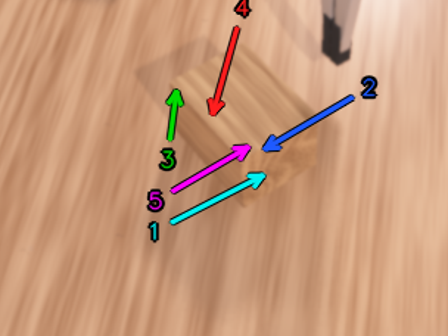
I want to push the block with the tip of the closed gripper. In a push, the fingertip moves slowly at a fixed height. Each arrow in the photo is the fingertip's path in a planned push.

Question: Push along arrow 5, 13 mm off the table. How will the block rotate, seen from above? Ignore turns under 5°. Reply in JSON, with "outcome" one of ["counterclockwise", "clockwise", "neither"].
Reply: {"outcome": "counterclockwise"}

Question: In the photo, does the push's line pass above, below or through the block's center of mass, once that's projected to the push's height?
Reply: Below it

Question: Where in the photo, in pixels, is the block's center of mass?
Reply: [243, 123]

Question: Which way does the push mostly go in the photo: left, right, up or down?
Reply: right

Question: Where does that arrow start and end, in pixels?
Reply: From [173, 190] to [247, 147]
